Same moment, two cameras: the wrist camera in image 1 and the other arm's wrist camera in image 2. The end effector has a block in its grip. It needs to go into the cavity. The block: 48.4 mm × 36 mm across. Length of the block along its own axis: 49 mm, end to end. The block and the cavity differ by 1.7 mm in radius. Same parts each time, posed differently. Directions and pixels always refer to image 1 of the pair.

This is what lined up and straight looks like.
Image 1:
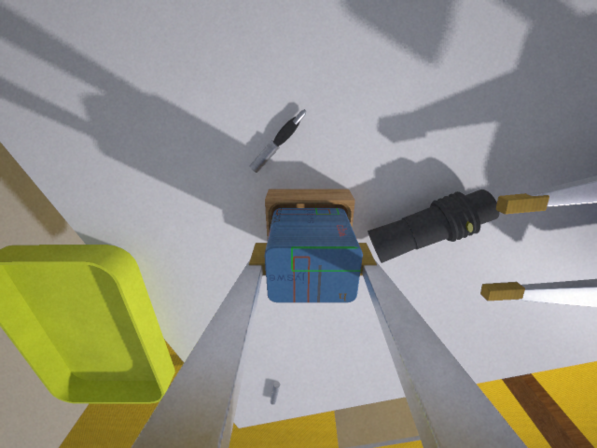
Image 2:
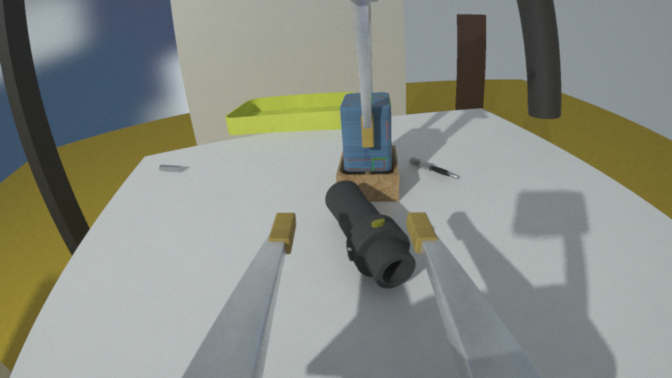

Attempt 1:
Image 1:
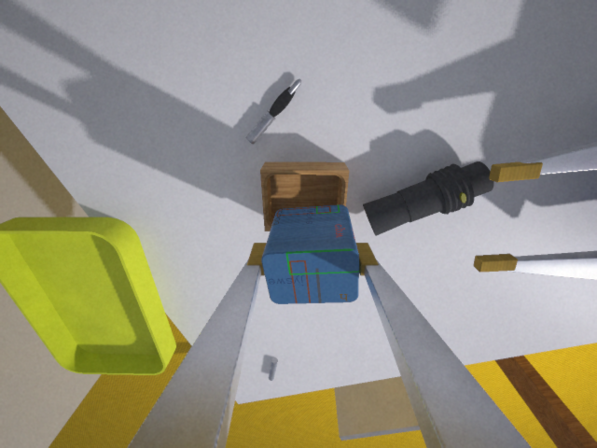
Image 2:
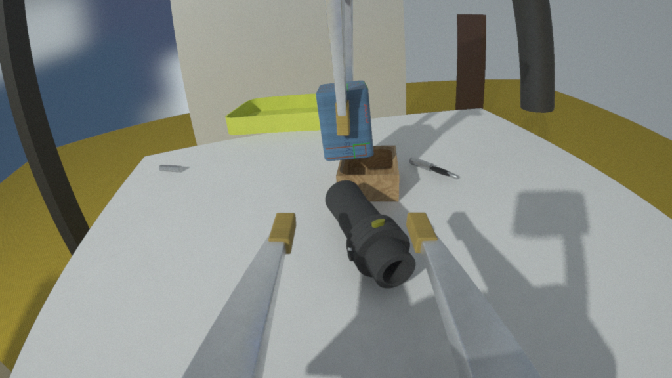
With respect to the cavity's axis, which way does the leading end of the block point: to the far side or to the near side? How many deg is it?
2 degrees to the near side
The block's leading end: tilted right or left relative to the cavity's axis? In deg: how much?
3 degrees right
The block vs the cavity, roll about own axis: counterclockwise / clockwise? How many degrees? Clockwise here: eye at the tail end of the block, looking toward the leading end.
6 degrees counterclockwise
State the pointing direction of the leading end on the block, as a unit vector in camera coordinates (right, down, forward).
[0.06, -0.50, 0.86]

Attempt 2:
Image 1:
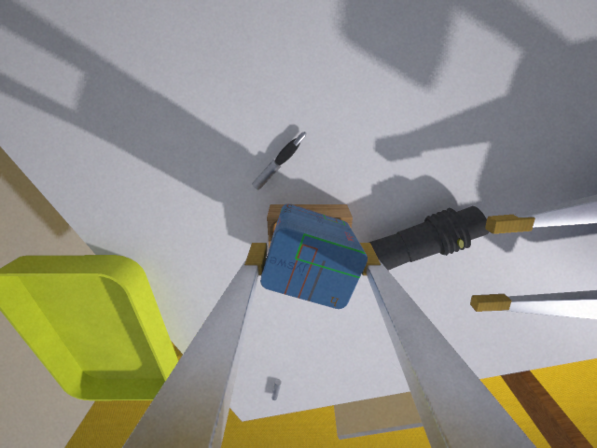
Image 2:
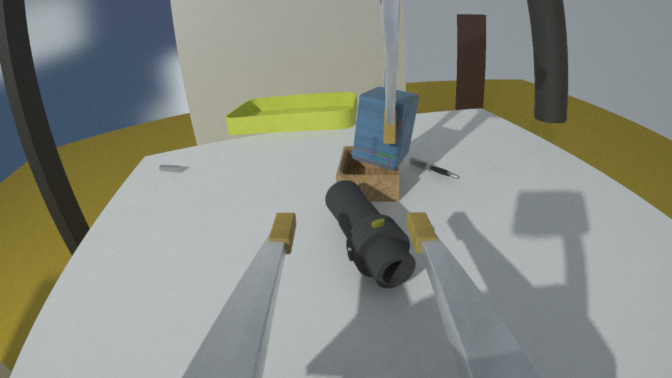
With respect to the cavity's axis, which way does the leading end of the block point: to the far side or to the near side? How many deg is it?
10 degrees to the far side
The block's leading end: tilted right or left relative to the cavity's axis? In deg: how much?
1 degree left
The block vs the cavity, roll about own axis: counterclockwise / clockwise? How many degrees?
18 degrees clockwise
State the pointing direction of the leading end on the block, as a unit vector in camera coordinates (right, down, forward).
[0.00, -0.32, 0.95]

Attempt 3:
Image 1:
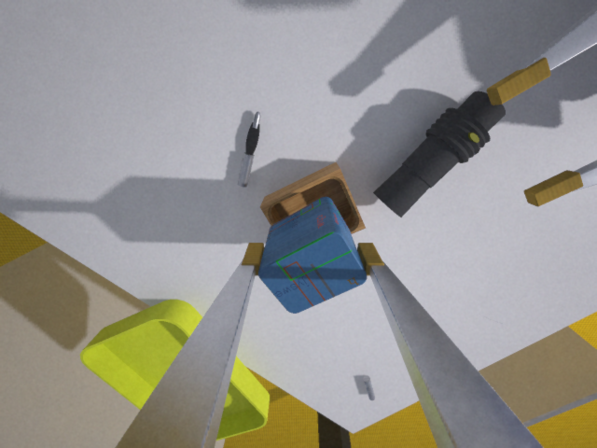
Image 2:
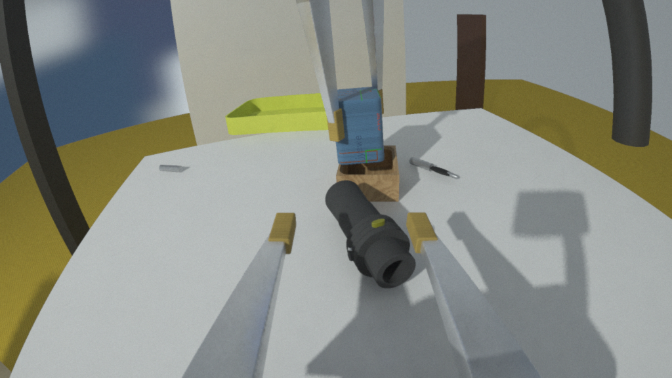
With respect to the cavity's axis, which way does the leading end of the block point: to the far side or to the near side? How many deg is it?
2 degrees to the near side
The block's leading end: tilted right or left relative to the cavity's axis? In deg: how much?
0 degrees
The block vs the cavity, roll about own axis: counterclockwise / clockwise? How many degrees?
5 degrees counterclockwise
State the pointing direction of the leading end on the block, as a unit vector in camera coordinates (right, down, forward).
[0.01, -0.44, 0.90]

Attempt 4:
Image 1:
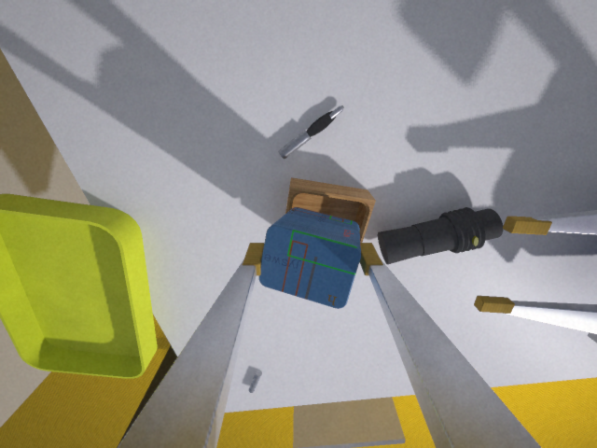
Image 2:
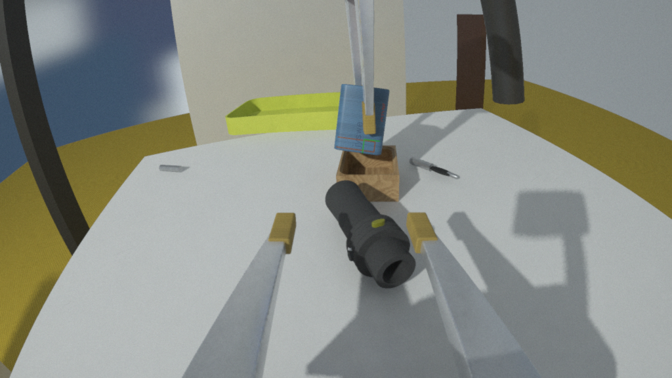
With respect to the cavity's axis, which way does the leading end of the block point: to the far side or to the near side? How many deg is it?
14 degrees to the far side
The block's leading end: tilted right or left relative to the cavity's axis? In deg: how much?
10 degrees right
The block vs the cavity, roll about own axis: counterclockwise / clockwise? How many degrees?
1 degree clockwise
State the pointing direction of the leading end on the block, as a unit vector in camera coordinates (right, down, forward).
[0.21, -0.25, 0.94]

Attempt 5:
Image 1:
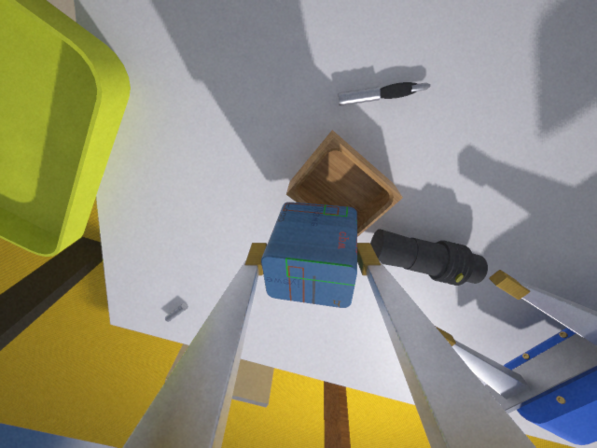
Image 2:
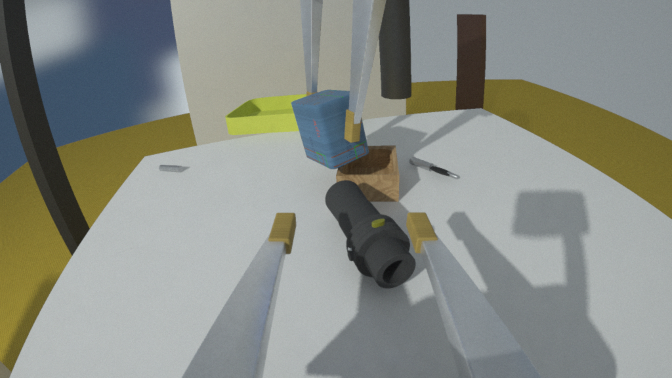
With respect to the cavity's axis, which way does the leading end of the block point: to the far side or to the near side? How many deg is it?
6 degrees to the near side
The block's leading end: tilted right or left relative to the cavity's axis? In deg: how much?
7 degrees right
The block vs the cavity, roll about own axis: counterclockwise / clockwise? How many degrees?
38 degrees counterclockwise
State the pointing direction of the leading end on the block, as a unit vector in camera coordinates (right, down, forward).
[0.18, -0.62, 0.76]
